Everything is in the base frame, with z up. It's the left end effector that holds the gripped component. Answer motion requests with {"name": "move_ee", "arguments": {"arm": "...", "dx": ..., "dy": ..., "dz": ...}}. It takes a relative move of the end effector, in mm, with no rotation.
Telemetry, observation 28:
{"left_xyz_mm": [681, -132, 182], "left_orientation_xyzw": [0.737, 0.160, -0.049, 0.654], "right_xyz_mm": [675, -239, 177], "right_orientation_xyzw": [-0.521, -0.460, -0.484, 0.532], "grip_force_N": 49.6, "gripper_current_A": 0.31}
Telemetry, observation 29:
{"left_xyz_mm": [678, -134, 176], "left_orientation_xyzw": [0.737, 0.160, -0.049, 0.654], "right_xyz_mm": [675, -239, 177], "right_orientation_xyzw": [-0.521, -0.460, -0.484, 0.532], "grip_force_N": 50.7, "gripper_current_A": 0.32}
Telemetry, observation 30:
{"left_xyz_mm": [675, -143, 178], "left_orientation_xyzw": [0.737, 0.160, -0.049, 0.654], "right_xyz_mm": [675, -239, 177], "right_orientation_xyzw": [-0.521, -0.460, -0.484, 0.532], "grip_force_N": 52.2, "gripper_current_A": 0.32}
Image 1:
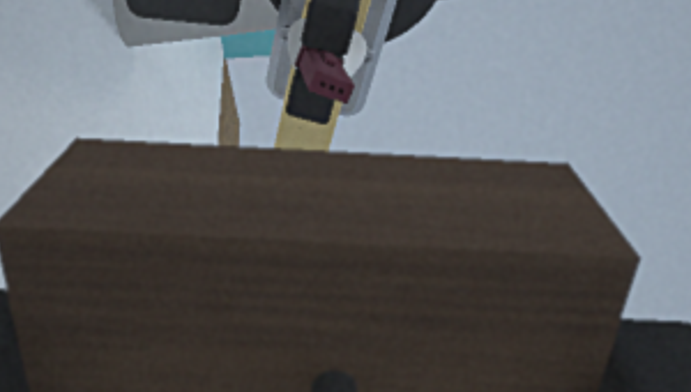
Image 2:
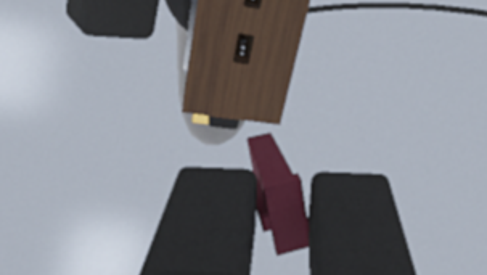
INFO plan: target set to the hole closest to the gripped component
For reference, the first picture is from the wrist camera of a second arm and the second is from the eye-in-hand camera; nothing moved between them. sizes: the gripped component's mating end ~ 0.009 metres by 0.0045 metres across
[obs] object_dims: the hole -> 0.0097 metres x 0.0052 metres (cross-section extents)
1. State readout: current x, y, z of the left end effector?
[675, -143, 178]
